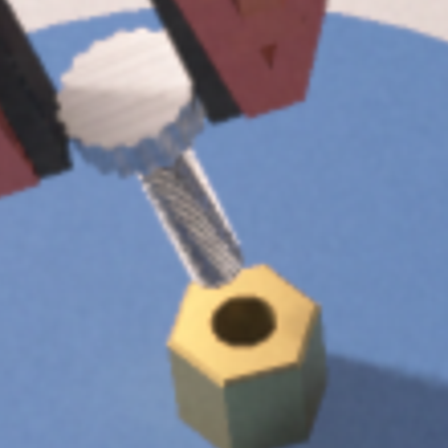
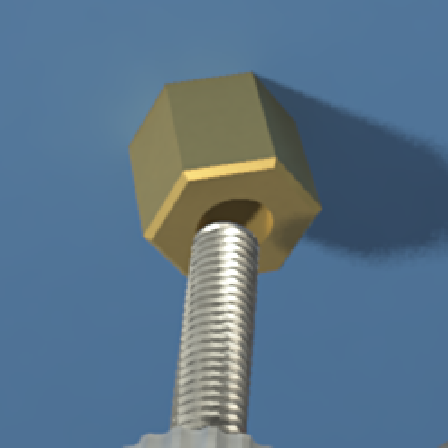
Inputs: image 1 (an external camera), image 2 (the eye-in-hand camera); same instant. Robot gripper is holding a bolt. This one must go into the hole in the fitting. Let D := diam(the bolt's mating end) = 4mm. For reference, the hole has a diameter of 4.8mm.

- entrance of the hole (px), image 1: (243, 321)
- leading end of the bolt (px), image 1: (217, 267)
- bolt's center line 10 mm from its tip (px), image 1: (172, 179)
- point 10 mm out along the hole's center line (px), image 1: (232, 227)
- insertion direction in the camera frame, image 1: [0.05, 0.46, 0.89]
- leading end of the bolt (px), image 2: (226, 245)
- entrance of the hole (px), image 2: (234, 227)
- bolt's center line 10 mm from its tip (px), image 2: (213, 381)
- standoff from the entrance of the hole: 4 mm
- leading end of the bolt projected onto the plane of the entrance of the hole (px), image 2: (216, 202)
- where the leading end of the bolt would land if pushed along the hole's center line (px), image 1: (222, 300)
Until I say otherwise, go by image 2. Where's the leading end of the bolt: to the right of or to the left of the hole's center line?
left
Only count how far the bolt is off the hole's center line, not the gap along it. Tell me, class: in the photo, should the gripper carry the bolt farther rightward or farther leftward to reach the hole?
It should carry it farther rightward.
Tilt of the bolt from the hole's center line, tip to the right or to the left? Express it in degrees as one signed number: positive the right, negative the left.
12.9
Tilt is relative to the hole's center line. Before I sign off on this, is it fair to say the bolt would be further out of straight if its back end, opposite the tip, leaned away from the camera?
No
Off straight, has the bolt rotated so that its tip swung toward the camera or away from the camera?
Away from the camera
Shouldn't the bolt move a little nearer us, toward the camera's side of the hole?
No
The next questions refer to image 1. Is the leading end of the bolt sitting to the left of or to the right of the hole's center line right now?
left
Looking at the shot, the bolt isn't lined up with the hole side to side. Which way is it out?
Left
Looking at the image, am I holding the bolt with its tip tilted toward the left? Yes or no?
No
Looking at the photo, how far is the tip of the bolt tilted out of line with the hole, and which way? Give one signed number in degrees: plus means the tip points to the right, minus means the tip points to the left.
13.1°
